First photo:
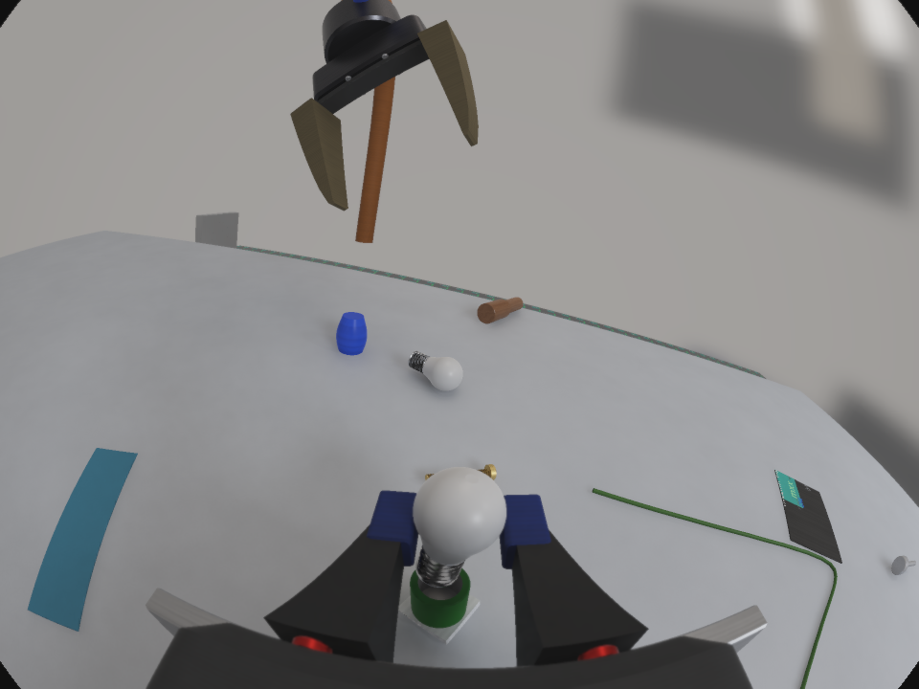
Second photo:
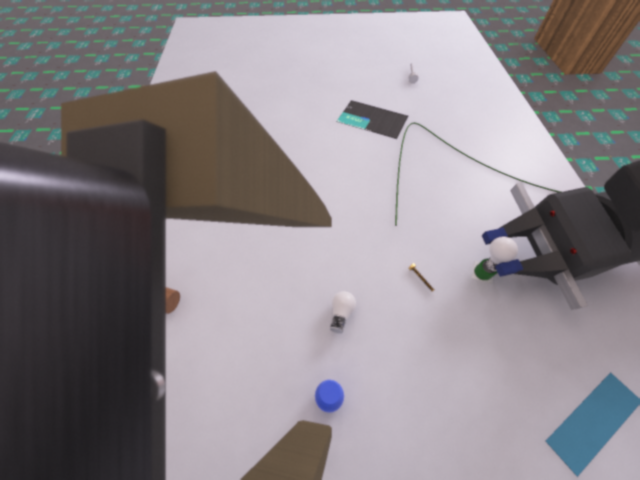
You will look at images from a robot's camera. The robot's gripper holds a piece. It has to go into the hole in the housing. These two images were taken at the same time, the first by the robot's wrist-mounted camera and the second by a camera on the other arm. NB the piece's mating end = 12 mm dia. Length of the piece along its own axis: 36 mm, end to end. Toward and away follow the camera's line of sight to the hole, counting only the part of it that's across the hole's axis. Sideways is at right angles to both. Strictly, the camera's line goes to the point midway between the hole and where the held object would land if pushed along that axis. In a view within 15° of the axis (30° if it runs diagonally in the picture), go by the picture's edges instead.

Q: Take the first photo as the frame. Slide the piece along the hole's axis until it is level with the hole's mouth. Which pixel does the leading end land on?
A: (435, 582)
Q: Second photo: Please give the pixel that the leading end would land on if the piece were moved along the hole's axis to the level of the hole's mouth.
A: (490, 267)
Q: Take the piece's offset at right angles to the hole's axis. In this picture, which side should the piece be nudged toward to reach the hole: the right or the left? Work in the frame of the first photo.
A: It should be nudged toward the right.
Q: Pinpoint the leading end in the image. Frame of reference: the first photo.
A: (436, 571)
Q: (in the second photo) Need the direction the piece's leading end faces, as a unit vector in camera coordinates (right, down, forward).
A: [0.09, 0.59, 0.81]
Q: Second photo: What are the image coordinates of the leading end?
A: (493, 265)
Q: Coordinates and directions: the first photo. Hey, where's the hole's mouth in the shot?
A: (440, 582)
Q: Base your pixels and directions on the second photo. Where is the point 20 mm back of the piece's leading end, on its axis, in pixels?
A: (501, 253)
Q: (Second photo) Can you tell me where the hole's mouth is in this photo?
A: (489, 266)
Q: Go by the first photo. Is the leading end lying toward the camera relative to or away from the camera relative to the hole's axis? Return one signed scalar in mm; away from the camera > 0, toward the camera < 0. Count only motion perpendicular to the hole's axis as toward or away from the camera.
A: -0.2
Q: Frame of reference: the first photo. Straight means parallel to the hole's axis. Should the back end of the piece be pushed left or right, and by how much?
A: Left, 10°
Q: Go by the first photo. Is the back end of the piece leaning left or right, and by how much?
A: Right, 10°
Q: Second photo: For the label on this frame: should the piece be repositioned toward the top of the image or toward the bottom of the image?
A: Top
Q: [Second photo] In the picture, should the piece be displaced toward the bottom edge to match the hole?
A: No
